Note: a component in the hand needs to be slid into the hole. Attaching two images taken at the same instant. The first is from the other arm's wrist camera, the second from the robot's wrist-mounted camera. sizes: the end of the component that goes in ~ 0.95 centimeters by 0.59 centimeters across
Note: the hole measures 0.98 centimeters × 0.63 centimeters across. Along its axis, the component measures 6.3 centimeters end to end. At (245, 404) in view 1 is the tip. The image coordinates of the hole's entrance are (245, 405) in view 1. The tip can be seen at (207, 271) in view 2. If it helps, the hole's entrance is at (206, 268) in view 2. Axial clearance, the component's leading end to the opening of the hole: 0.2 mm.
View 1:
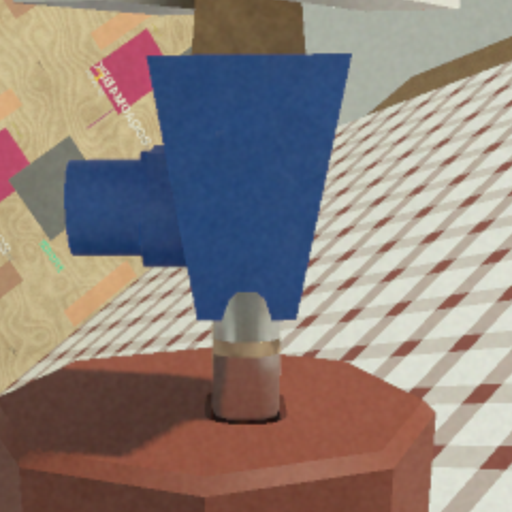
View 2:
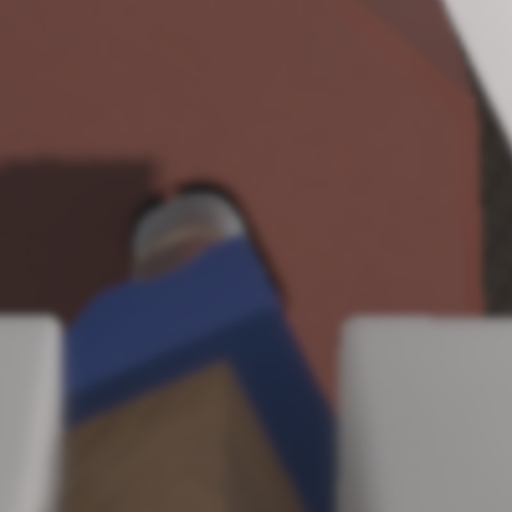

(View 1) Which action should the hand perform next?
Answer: It's lined up and straight, so push it straight in.
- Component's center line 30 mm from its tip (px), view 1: (246, 48)
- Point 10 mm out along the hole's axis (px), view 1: (246, 296)
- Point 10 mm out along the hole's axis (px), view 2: (205, 338)
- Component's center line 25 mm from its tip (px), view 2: (202, 470)
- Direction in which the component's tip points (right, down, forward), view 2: [0.01, -0.27, 0.96]
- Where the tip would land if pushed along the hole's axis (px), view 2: (207, 270)
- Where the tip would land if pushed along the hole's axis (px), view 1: (245, 406)

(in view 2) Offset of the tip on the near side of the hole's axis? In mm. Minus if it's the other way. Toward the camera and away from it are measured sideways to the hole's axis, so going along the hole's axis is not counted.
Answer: -0.1
